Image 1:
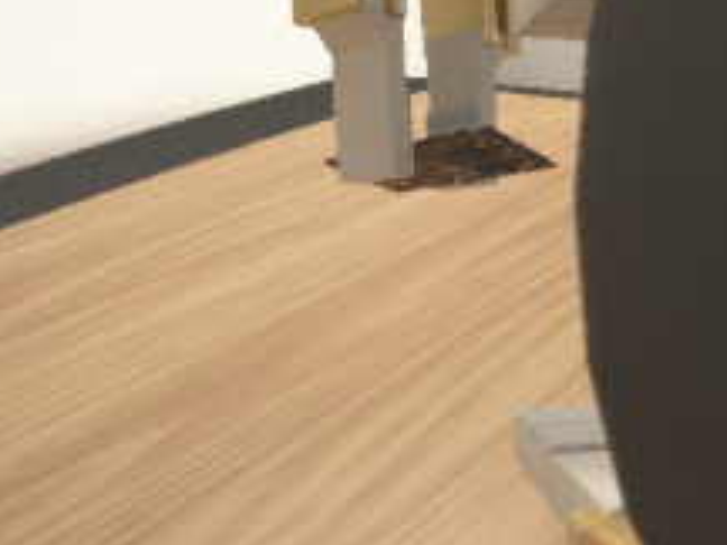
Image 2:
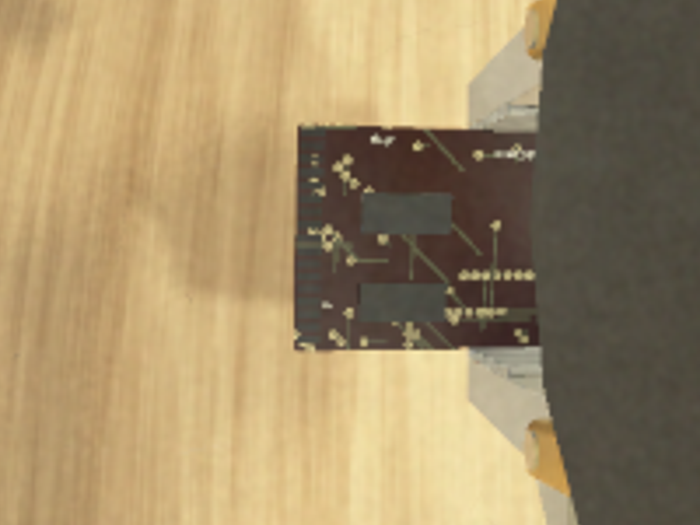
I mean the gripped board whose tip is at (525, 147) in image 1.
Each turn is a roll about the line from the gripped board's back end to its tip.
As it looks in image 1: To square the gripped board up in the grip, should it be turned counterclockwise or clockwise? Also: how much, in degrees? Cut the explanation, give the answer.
counterclockwise, 13 deg
